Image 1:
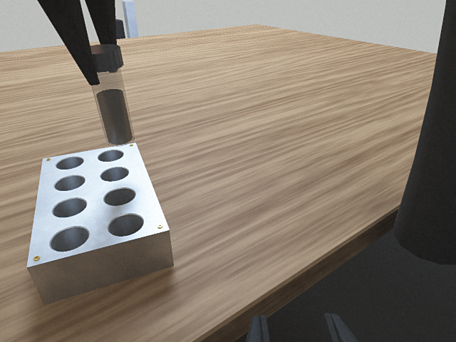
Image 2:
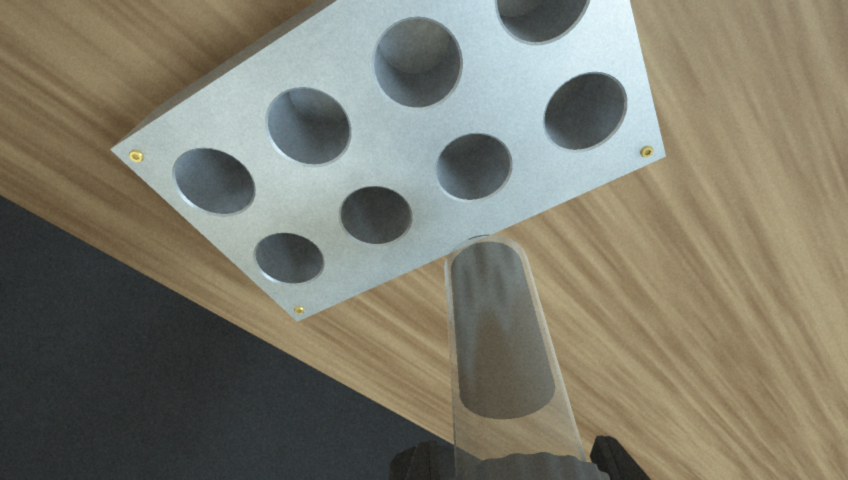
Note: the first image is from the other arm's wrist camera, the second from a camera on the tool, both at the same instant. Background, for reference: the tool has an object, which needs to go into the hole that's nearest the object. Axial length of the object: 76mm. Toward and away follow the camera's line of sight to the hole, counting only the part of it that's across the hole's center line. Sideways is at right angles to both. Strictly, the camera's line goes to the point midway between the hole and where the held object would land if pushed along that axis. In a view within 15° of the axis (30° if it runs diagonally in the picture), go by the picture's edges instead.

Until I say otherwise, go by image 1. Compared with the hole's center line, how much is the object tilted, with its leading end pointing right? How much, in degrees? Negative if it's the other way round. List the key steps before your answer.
Leading end at (120, 140)
50 mm back along its center line: (107, 84)
If it were straight, that would be at (109, 83)
The difference has a component of 2.5 px left
At about 1.34 px/mm, that's 2.5 / 1.34 = 1.9 mm
Its tail end leans asin(1.9 / 50) = 2° that way, so its leading end points right
Answer: 2

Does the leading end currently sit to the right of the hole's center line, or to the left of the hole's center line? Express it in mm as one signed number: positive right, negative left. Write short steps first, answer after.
Leading end at (120, 140), hole at (114, 173)
Gap along the axis ≈ 35.0 mm
Pushed straight in, it lands at (127, 174)
Its miss has a component of 12.2 px right
Scale that way ≈ 1.14 px/mm
Offset = 12.2 / 1.14 = 10.7 mm
Answer: 10.7

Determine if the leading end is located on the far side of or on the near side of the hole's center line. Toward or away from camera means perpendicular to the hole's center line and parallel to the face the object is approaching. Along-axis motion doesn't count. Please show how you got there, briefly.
Image 1: leading end at (120, 140), hole at (114, 173)
Image 2: leading end at (485, 265), hole at (473, 169)
Let g be the gap along the axis, d the offset away from image 1's camera, and s the offset to the right in image 1
s ≈ 10.8 mm
In image 1 it looks 27.3 mm out along the axis: 0.87 g + 0.5 d - 0.01 s = 27.3
In image 2 it looks -4.1 mm across the axis (right is positive): 0.99 d + 0.17 s = -4.1
Solving: g = 34.9 mm, d = -6.0 mm
Answer: Near side

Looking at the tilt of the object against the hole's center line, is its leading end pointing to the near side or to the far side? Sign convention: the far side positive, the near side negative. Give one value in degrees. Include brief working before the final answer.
If it were straight, the object would be seen about 66° from end-on
It's seen about 63° from end-on
Its tail end leans 66 - 63 = 3° to the near side, so its leading end points to the far side
Answer: 3

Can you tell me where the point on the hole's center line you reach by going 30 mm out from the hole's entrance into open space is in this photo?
(108, 144)

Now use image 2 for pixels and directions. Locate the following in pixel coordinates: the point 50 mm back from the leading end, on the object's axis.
(512, 425)

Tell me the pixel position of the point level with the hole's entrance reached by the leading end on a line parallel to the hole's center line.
(469, 200)
